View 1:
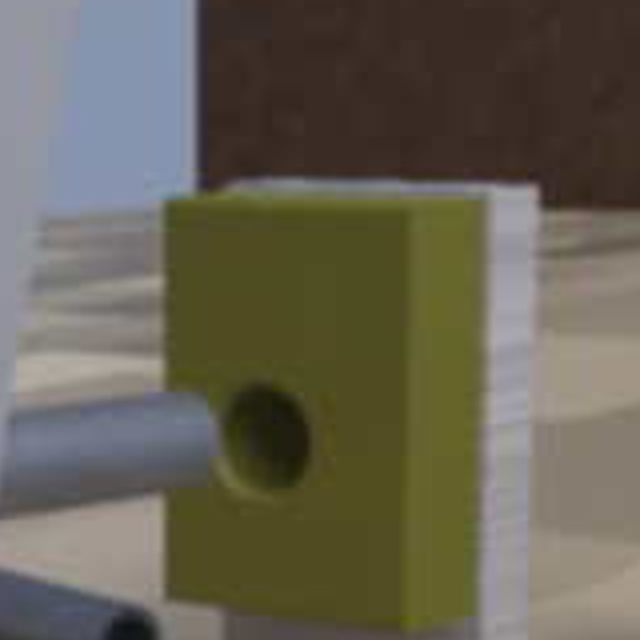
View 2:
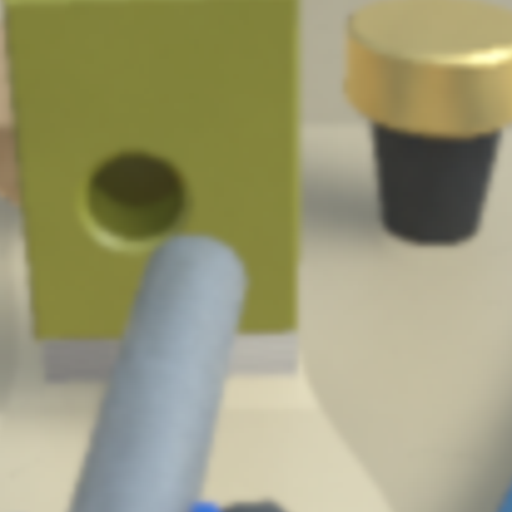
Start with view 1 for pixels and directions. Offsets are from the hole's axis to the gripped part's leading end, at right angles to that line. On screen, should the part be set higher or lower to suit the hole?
lower
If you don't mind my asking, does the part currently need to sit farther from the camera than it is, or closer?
farther
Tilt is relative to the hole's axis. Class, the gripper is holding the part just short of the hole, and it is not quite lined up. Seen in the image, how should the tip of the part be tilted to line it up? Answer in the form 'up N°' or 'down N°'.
up 2°
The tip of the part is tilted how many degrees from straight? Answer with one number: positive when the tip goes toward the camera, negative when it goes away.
+8°
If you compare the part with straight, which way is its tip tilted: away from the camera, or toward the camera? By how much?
Toward the camera, 8 degrees
